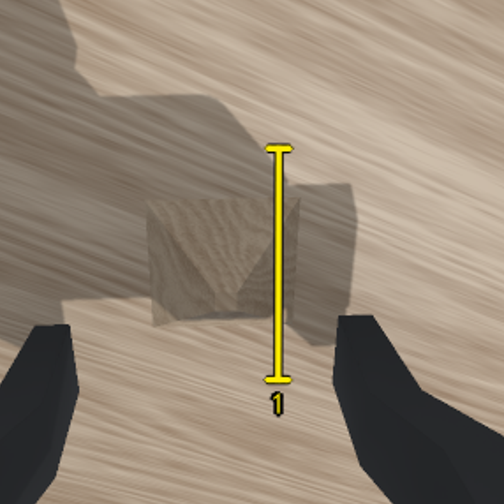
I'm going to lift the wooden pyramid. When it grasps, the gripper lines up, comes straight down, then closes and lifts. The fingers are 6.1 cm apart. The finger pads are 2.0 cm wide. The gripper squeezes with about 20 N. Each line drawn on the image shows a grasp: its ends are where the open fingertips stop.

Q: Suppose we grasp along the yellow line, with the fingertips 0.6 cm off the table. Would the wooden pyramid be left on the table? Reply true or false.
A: true
